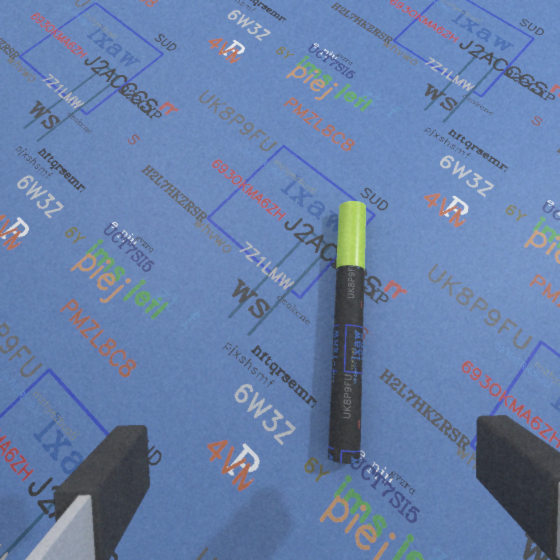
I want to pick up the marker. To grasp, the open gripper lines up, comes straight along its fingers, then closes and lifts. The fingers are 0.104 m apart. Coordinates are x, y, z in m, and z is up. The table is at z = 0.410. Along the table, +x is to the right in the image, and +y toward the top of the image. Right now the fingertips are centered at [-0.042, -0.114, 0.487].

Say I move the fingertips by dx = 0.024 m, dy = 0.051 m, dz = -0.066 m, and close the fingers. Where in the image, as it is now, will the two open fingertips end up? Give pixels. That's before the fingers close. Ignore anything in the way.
[247, 326] and [438, 321]

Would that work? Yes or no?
Yes

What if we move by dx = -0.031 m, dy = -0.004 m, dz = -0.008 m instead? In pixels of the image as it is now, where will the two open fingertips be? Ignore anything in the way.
[63, 464] and [372, 456]

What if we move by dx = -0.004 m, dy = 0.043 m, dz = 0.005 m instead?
[144, 320] and [450, 313]

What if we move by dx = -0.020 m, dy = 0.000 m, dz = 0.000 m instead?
[86, 456] and [412, 447]
